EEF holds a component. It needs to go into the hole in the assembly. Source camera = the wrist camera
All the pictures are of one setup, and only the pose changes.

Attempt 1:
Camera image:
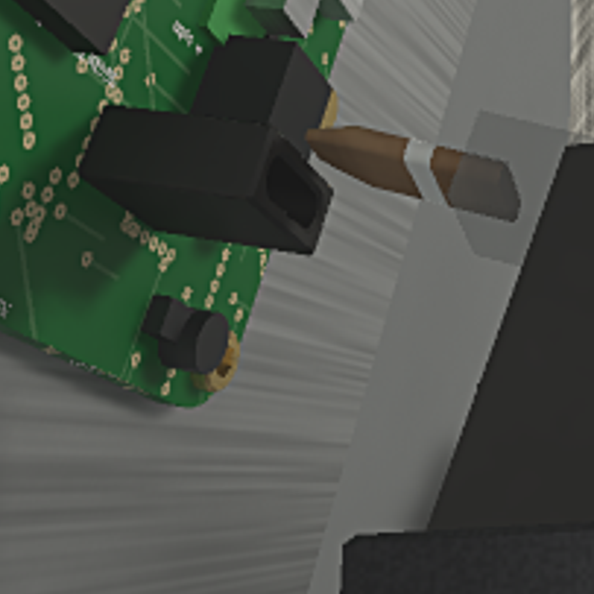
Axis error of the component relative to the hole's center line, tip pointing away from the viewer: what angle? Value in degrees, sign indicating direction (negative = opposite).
-2

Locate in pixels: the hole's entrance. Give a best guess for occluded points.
(296, 194)

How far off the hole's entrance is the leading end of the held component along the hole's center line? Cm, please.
0.06 cm

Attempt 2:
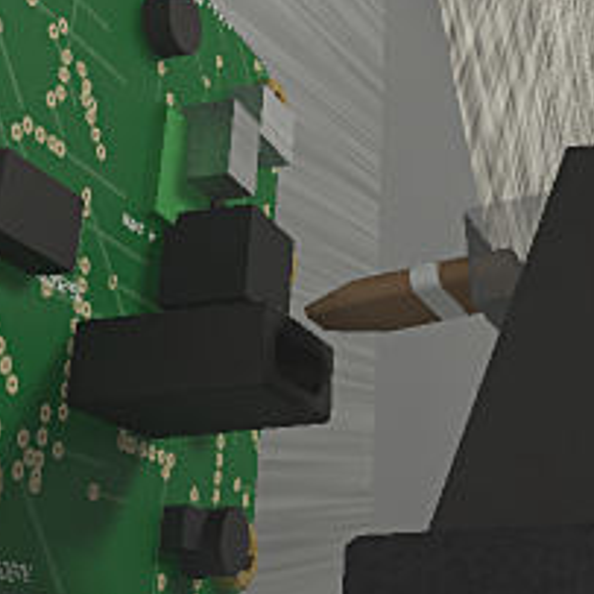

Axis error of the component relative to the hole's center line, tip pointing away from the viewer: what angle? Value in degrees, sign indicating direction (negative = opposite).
0

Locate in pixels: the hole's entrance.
(303, 364)

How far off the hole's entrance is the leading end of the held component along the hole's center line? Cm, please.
0.03 cm
